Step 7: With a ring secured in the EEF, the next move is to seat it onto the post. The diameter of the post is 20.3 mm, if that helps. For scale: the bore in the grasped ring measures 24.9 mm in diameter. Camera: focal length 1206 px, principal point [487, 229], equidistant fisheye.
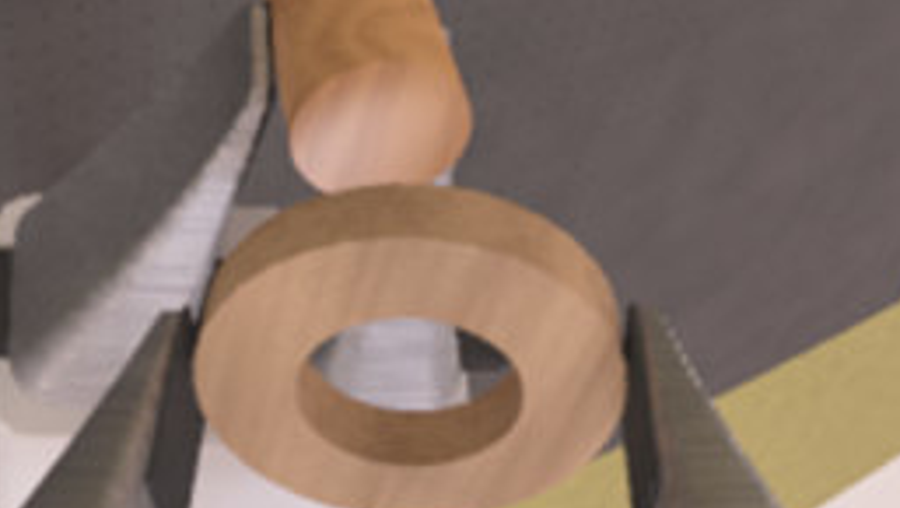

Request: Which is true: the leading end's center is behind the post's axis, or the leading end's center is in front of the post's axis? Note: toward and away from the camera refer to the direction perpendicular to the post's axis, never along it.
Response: Behind

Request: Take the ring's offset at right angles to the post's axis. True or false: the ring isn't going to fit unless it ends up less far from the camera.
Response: True

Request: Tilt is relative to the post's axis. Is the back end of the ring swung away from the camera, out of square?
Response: No

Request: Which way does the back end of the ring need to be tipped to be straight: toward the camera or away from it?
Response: The back end needs to be tipped away from the camera.

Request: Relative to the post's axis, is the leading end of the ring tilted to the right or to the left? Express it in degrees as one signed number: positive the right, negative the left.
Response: +12
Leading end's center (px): [411, 340]
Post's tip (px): [381, 133]
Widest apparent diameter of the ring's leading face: 413 px
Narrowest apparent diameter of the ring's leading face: 281 px
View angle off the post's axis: 42°
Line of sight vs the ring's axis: 48°
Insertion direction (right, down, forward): [-0.24, -0.70, 0.67]

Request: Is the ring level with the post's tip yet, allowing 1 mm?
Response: No
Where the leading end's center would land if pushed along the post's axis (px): [387, 246]
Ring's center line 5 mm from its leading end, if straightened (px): [420, 375]
